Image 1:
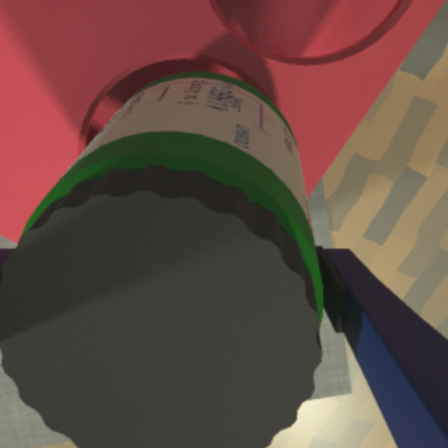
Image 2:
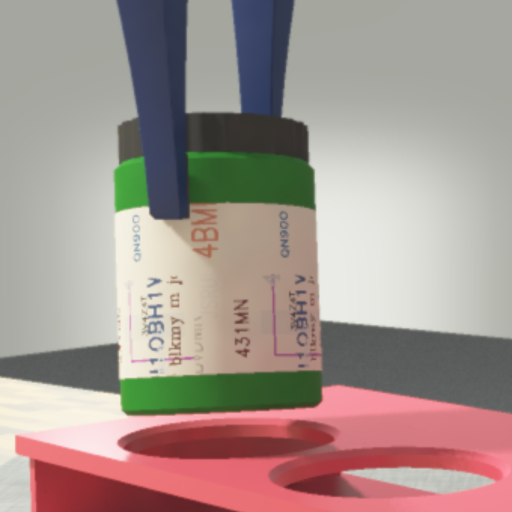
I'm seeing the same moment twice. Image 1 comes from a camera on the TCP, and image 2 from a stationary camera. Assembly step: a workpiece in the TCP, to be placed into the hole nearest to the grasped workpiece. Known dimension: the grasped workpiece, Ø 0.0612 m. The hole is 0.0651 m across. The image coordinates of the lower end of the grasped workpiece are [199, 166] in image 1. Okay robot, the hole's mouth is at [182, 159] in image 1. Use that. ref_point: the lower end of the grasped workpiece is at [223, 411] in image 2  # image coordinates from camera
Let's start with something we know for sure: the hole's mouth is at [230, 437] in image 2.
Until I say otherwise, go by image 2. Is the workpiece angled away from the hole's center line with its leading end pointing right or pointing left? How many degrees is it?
right, 1°
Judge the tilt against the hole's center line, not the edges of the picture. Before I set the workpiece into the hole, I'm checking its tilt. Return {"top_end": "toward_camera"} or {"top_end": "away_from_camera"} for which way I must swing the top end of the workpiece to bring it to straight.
{"top_end": "toward_camera"}
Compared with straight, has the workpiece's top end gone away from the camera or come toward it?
Away
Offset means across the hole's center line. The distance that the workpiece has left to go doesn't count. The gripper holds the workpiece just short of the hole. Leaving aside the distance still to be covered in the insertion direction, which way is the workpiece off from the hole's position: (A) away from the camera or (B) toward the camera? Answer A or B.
B
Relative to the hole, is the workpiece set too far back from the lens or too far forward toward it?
Too far forward toward the lens, 4.9 mm.
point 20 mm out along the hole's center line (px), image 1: [183, 177]
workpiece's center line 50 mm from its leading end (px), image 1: [179, 239]
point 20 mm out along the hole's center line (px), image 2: [229, 375]
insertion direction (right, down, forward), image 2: [-0.01, 0.99, 0.11]
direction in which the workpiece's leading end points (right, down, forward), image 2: [0.04, 1.00, -0.04]
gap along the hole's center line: 9.1 mm
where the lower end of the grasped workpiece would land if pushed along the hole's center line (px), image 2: [224, 440]
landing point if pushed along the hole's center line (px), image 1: [198, 159]
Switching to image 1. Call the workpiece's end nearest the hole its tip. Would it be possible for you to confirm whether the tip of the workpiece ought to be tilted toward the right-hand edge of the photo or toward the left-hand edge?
It ought to be tilted toward the left-hand edge.
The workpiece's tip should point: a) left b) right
a
